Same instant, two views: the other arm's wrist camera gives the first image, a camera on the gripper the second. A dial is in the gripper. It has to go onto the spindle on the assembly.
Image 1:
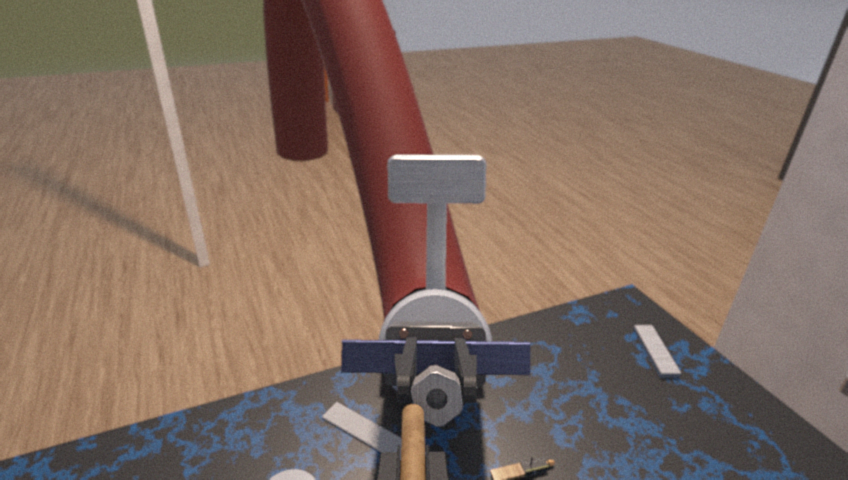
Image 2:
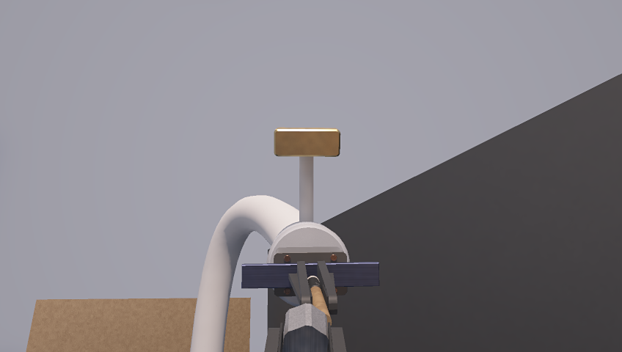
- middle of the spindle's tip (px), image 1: (413, 413)
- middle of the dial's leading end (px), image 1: (436, 399)
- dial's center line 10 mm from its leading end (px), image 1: (436, 393)
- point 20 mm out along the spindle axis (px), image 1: (413, 382)
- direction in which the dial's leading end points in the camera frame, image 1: [-0.02, -0.08, -1.00]
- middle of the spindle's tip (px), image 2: (323, 322)
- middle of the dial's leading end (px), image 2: (305, 322)
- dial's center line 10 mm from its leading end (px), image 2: (305, 338)
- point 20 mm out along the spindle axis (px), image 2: (327, 337)
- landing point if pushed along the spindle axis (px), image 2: (304, 318)
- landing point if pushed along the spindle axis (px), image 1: (437, 408)
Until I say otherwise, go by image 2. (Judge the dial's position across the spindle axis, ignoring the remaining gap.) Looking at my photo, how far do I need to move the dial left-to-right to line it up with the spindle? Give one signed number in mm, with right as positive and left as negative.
+8 mm
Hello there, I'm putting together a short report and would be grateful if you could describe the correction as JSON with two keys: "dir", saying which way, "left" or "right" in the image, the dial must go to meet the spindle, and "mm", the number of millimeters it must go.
{"dir": "right", "mm": 8}
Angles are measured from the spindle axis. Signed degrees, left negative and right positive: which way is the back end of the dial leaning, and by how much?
-6°
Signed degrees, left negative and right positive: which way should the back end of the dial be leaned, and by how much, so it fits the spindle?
+6°
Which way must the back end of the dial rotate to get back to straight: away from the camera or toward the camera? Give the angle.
Toward the camera, 19°
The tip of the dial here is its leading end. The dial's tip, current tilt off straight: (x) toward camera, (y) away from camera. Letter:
x
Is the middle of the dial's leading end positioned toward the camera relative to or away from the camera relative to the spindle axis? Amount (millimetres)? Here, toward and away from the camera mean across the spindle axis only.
toward, 3 mm
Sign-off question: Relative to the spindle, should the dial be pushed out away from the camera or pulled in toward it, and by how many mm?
Out away from the camera, 3 mm
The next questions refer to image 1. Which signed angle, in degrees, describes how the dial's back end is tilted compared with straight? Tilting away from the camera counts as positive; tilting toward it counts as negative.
+20°
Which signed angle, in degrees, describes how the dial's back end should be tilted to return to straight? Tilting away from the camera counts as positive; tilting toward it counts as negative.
-20°
